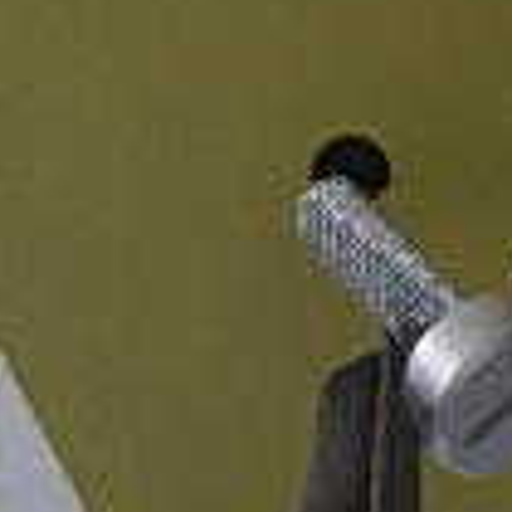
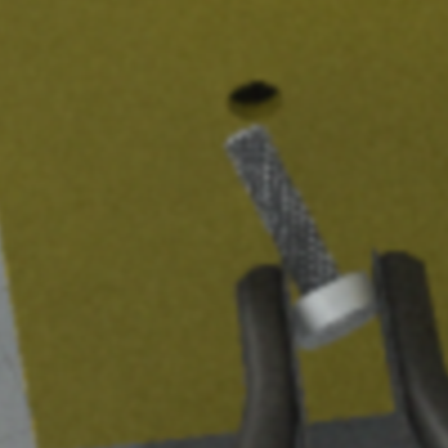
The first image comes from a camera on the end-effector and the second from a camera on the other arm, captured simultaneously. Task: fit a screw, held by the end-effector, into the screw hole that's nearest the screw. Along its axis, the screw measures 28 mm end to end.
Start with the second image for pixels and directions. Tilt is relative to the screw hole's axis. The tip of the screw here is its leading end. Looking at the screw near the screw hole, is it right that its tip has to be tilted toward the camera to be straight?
No
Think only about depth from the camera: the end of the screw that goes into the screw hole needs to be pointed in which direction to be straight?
Away from the camera
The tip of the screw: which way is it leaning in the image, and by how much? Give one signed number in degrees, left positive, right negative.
19°
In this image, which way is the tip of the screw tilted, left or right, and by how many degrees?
Left, 19 degrees
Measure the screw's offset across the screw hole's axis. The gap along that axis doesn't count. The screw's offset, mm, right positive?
-1.9 mm
